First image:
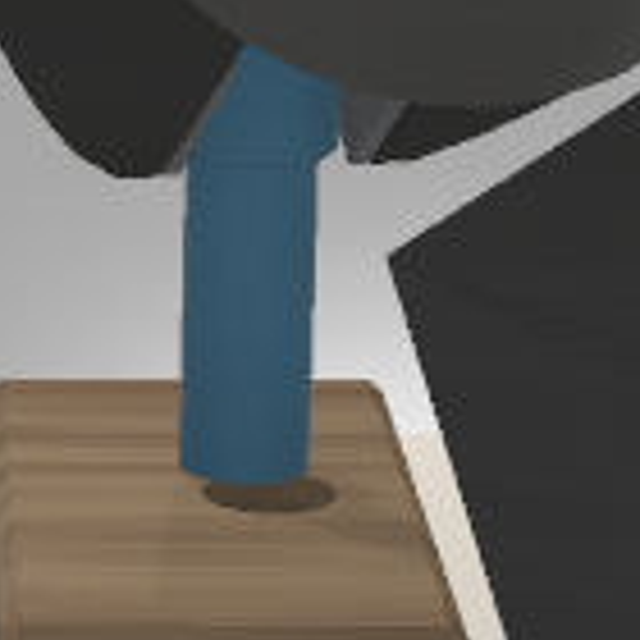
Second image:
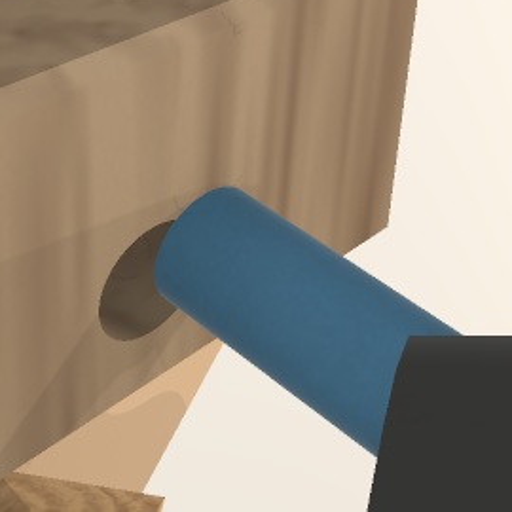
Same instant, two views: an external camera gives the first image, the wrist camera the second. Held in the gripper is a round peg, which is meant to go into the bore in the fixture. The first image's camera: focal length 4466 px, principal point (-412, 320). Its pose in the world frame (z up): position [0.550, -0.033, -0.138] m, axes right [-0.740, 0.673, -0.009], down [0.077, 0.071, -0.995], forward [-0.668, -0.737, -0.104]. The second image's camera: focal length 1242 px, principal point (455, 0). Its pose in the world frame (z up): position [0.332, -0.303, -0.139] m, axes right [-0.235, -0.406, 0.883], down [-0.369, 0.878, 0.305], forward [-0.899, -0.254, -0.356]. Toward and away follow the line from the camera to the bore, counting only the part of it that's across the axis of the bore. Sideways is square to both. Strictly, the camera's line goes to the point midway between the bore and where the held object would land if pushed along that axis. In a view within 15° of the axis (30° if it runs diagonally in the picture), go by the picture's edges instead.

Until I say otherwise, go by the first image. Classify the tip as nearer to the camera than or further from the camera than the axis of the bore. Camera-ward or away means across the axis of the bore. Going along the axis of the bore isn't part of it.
further
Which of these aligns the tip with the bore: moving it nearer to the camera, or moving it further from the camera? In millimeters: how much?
nearer, 5.2 mm
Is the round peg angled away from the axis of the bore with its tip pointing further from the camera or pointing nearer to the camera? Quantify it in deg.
further, 1°
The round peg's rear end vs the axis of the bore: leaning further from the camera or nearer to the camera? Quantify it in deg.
nearer, 1°
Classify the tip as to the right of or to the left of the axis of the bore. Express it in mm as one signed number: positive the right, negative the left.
-2.5
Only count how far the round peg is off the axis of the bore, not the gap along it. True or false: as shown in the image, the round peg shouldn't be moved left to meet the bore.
True
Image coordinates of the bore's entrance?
(269, 492)
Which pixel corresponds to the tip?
(243, 463)
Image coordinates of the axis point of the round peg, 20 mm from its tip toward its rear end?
(249, 261)
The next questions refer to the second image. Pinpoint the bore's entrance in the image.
(152, 280)
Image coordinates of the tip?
(205, 244)
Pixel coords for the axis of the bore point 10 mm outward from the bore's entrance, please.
(227, 332)
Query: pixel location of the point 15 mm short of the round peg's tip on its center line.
(317, 323)
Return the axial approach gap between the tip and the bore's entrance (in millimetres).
1.2 mm
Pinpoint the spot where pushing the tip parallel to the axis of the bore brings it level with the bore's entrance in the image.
(196, 238)
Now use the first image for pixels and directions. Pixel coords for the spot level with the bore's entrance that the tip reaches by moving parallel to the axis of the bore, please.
(243, 474)
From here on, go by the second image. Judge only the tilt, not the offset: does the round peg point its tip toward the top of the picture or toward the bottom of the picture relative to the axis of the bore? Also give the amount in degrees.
up, 1°
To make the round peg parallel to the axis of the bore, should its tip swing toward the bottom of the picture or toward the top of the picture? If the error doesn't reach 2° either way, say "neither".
neither
